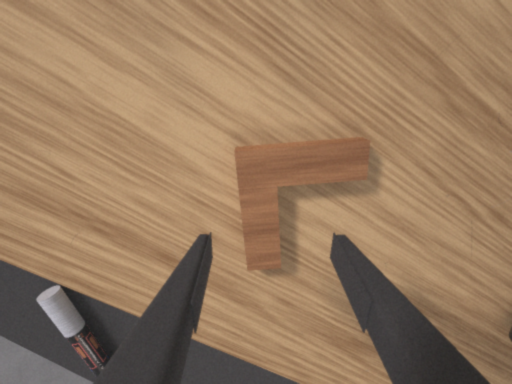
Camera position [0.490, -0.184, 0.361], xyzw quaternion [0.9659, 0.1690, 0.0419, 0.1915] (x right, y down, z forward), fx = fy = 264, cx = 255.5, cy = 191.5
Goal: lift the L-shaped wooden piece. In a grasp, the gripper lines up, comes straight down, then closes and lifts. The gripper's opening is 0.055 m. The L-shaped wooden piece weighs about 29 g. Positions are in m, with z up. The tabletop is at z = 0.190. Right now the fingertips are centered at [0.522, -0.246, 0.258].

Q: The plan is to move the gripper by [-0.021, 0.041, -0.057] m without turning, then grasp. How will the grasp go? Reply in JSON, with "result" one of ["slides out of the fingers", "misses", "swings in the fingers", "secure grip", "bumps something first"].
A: {"result": "misses"}
